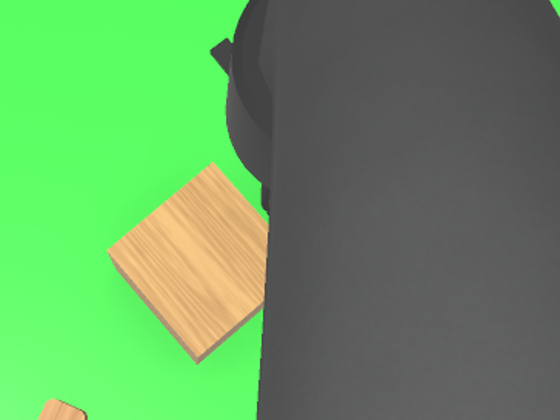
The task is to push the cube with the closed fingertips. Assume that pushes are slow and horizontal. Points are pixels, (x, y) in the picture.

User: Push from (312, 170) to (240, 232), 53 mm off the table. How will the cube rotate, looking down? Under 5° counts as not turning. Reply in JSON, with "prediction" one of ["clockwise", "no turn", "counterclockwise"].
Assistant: {"prediction": "no turn"}
